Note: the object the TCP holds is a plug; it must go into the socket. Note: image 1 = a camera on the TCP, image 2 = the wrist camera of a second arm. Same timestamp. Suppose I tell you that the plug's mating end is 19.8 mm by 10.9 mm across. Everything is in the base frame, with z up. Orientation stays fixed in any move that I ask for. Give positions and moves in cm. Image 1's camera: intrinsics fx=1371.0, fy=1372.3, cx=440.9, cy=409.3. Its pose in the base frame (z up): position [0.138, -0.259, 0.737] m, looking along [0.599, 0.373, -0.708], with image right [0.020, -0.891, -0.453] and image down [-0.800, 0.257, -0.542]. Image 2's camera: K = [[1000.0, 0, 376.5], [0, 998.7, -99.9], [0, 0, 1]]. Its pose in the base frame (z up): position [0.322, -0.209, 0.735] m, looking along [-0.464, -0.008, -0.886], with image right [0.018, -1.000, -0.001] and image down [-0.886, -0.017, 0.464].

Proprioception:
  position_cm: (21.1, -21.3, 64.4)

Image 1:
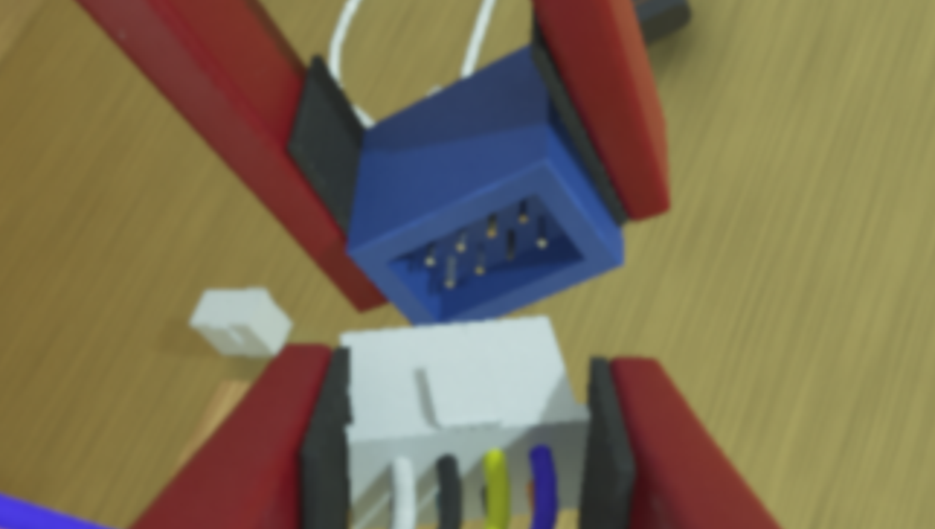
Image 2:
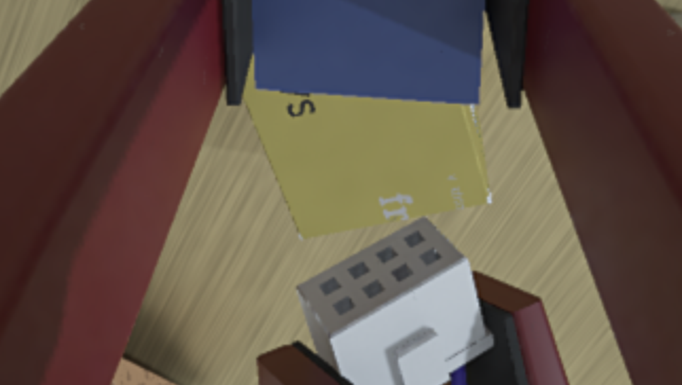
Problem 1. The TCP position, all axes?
(21.1, -21.3, 64.4)
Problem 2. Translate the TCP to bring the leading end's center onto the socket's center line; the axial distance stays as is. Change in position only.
(-0.1, 0.1, -0.9)
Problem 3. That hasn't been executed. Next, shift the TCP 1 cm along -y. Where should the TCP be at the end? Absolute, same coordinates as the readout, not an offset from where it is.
(21.1, -22.3, 64.4)
